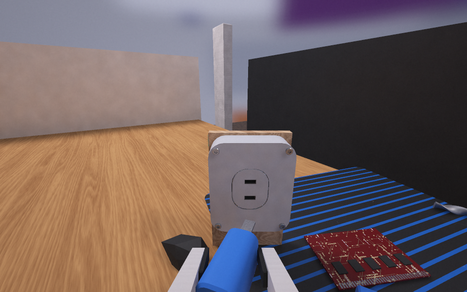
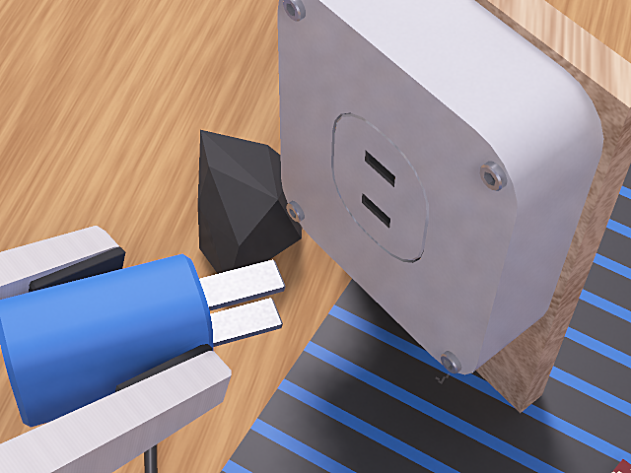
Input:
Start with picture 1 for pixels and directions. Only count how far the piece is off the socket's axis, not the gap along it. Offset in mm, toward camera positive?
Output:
-14.5 mm
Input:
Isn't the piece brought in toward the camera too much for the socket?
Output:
No
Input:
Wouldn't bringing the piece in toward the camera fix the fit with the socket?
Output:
Yes
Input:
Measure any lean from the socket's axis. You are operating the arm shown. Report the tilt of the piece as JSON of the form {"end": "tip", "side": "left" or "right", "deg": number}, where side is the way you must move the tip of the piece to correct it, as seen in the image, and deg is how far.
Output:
{"end": "tip", "side": "left", "deg": 20}
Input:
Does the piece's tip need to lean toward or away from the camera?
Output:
It needs to lean toward the camera.
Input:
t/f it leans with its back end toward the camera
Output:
true
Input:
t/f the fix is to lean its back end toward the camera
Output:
false
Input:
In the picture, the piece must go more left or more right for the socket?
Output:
More right
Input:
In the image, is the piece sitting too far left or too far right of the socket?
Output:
Left
